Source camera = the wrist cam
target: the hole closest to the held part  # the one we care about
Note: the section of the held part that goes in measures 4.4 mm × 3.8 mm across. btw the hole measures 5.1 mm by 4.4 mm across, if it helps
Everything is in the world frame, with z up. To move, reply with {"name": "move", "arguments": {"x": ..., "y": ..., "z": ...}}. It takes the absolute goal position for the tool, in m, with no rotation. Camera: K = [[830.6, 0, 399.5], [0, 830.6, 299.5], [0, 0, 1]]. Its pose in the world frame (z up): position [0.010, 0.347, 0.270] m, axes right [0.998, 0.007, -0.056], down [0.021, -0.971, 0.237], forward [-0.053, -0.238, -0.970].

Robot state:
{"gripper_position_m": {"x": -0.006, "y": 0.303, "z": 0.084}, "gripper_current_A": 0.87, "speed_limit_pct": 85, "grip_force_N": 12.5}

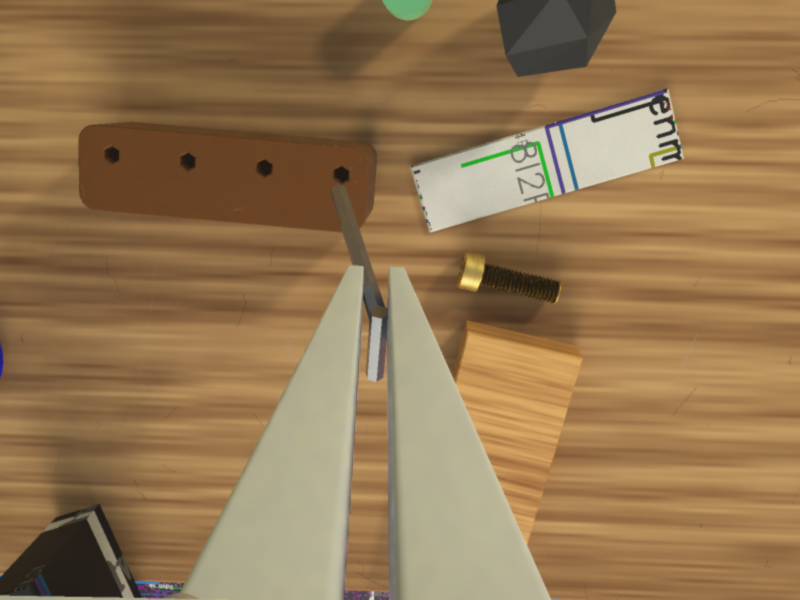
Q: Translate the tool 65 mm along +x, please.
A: {"name": "move", "arguments": {"x": 0.059, "y": 0.303, "z": 0.084}}

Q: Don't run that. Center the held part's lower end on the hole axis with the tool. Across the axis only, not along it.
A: {"name": "move", "arguments": {"x": -0.008, "y": 0.305, "z": 0.084}}

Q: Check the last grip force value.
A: 12.5 N
